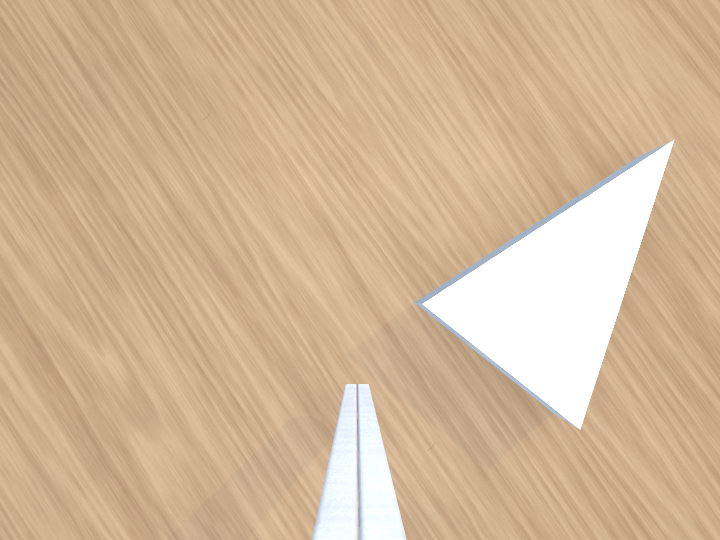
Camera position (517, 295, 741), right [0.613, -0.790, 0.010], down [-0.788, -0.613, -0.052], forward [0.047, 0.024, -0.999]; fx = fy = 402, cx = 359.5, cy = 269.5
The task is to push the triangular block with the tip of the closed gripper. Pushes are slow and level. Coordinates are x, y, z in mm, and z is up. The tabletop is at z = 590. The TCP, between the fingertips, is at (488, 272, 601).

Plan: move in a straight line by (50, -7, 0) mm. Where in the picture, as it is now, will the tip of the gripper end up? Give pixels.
(461, 297)

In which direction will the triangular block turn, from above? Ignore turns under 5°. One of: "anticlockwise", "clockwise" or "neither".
clockwise

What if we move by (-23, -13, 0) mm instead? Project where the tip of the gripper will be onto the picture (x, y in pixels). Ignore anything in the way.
(345, 476)
